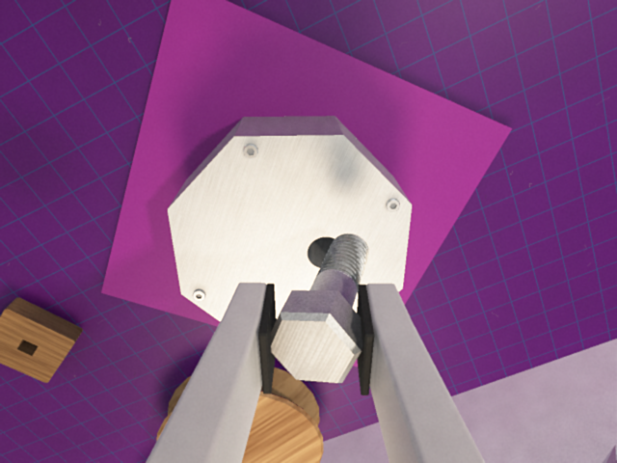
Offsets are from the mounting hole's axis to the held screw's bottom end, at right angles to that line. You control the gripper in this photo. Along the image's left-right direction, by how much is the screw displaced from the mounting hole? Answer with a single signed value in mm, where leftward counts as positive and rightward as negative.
-11 mm
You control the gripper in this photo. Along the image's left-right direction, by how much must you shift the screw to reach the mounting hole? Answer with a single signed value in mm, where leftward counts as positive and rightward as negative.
+11 mm
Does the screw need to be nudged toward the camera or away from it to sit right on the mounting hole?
Away from it
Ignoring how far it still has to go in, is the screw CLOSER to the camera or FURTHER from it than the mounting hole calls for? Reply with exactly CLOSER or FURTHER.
CLOSER
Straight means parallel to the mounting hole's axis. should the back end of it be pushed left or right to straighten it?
right
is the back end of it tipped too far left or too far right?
left
